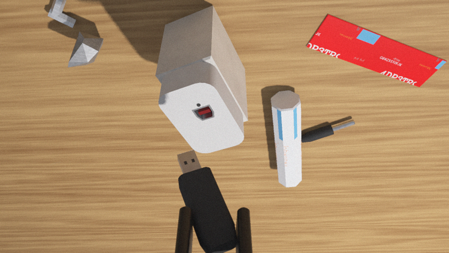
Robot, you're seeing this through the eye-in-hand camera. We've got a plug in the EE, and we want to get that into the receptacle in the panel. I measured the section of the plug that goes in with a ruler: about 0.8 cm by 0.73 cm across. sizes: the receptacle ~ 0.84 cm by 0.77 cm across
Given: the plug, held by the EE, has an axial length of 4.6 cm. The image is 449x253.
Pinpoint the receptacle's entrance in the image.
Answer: x=204, y=113
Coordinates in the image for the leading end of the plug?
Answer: x=185, y=156
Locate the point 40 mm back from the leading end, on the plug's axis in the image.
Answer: x=217, y=234
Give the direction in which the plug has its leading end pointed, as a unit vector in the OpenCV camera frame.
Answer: [-0.37, -0.73, 0.57]
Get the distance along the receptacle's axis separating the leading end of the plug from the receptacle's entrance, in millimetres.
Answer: 30.0 mm
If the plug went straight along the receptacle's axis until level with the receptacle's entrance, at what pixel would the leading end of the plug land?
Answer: x=189, y=110
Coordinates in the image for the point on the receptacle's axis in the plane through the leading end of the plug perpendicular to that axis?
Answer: x=202, y=159
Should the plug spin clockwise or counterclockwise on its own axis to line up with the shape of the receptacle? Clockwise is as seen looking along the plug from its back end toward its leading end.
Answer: Counterclockwise
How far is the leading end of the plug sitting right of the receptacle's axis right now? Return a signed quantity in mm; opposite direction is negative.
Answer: -7.6
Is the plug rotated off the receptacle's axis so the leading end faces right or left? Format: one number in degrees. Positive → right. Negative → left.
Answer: -22
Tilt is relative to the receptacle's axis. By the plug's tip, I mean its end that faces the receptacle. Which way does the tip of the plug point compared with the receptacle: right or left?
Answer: Left
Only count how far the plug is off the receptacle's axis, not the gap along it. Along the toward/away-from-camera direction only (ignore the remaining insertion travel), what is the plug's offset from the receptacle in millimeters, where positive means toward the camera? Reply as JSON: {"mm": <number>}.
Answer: {"mm": 1.5}
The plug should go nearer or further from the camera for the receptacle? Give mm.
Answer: Further, 1.5 mm.
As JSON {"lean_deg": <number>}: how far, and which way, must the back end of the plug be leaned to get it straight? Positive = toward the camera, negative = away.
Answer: {"lean_deg": 2}
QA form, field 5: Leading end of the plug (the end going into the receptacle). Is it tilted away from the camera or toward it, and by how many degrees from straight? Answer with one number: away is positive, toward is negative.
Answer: -2°
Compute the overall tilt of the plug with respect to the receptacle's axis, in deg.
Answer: 22°
